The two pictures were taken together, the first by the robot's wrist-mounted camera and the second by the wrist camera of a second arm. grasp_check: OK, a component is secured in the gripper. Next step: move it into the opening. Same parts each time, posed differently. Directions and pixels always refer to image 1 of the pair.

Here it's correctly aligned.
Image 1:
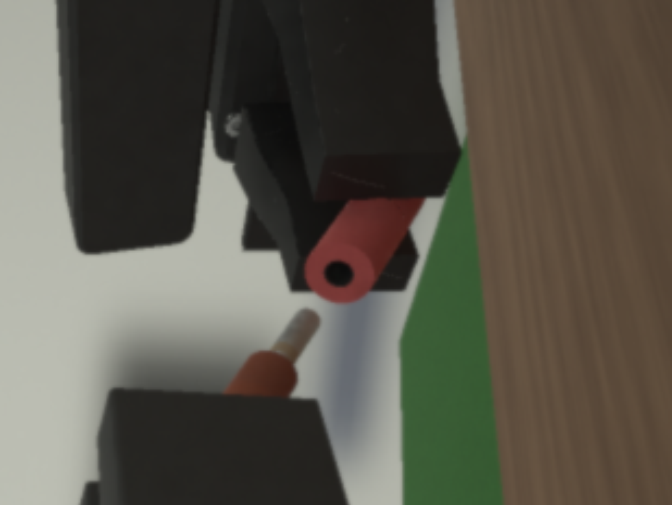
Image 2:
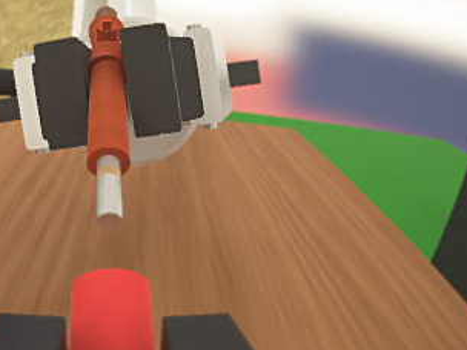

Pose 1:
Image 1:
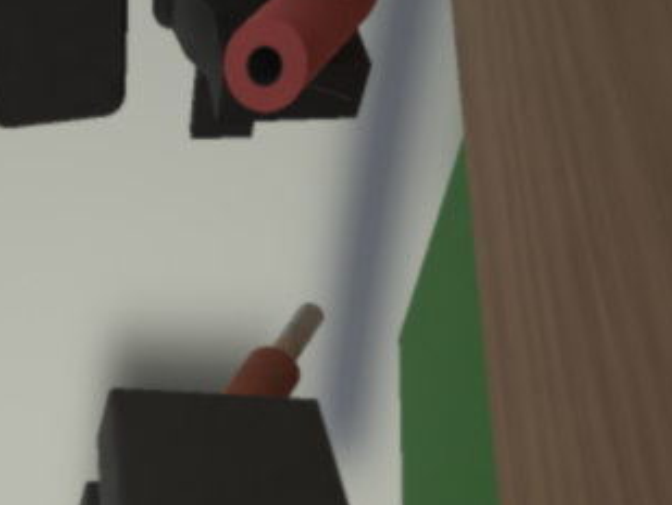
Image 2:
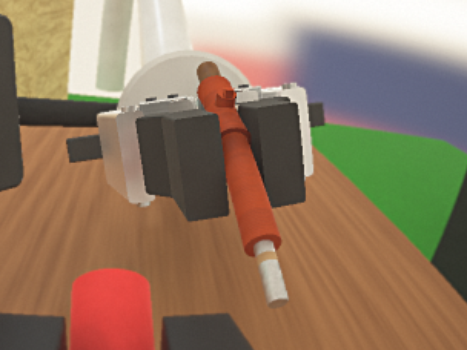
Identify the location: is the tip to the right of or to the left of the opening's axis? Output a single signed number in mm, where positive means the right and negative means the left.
+24

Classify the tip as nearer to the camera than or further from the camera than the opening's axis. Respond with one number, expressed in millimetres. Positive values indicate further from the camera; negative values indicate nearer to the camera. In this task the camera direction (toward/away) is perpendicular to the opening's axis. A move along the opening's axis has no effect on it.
+20

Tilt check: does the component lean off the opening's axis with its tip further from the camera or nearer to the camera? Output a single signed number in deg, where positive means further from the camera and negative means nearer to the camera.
-1
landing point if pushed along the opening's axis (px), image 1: (318, 302)
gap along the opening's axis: 3 mm

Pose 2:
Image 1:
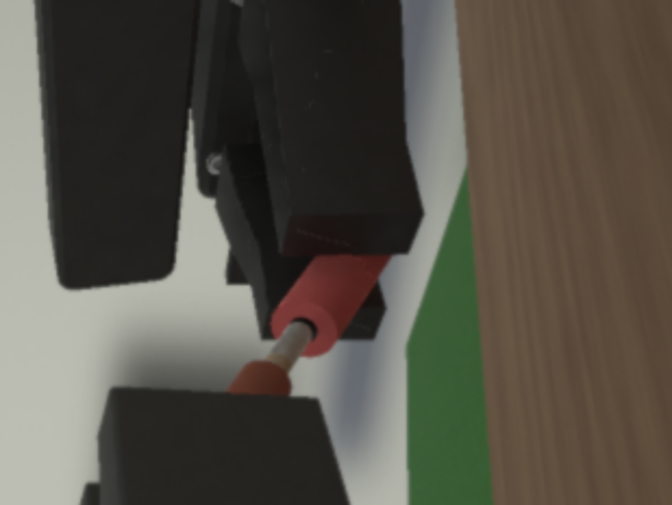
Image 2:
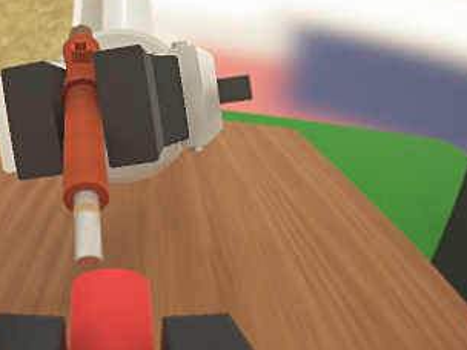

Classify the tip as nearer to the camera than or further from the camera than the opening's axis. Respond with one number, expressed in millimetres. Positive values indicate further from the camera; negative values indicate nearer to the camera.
-3

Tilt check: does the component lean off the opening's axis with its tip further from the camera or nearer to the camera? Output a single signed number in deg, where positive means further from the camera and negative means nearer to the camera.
+4

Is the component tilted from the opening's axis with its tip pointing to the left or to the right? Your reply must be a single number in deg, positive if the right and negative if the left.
-1
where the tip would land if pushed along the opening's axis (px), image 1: (311, 315)
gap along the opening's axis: 5 mm

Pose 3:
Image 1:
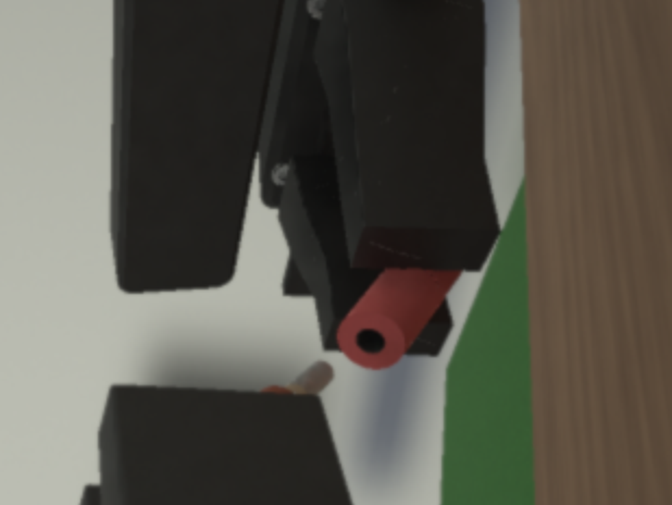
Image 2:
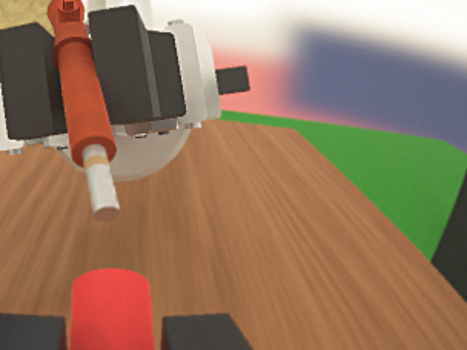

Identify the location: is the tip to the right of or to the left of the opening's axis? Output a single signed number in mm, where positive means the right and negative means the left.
-3

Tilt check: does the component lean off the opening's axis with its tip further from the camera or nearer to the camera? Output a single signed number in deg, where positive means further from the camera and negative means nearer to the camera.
+8

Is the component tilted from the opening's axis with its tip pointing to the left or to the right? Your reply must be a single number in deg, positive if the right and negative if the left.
+6
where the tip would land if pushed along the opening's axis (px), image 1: (353, 332)
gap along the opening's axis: 11 mm

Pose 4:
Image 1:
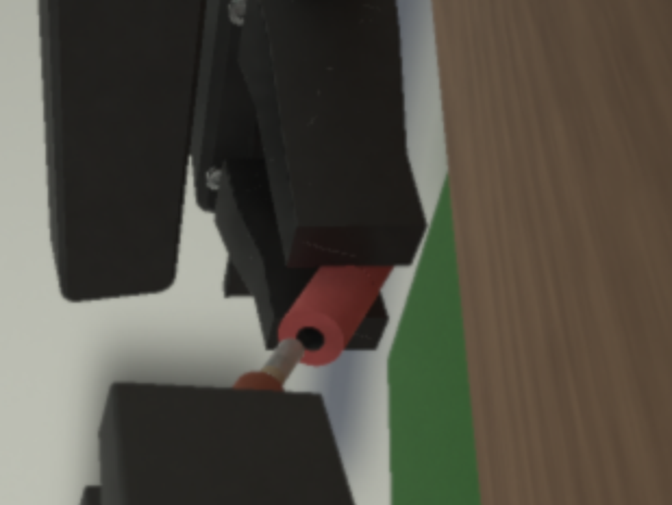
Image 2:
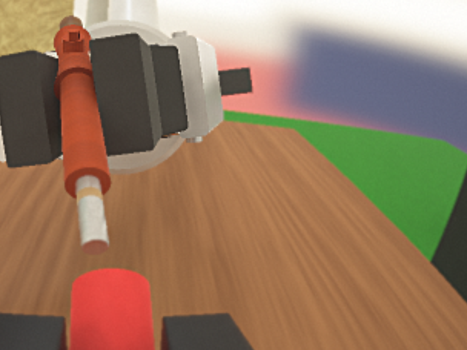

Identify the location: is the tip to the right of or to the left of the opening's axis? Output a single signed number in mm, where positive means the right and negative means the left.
-1

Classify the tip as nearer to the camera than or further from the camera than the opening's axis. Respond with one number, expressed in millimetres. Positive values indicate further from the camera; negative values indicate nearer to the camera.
-2

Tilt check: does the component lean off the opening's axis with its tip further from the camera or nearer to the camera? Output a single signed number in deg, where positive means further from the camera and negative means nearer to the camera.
+6
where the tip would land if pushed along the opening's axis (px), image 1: (307, 326)
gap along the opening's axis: 6 mm

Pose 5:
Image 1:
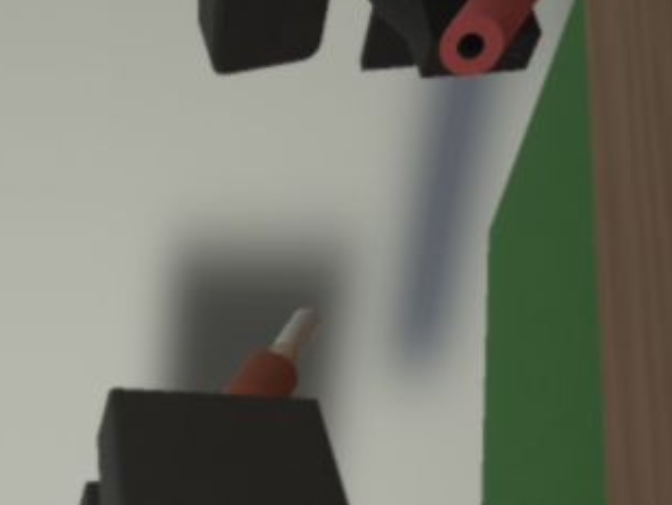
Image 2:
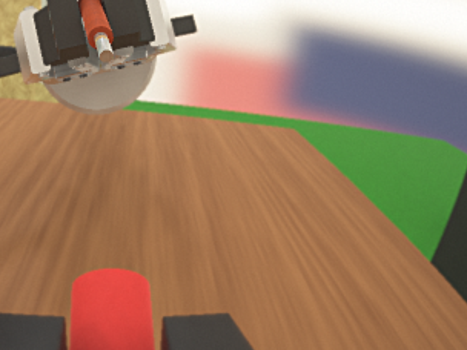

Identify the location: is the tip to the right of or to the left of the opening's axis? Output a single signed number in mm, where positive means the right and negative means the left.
+4

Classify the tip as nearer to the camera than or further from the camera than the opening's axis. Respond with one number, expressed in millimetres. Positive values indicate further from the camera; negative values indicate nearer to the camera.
-1

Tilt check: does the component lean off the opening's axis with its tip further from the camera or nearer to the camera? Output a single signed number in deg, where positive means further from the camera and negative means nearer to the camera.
+8

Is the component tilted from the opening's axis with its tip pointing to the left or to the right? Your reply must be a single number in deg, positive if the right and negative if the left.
0
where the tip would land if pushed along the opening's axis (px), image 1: (494, 51)
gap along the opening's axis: 69 mm
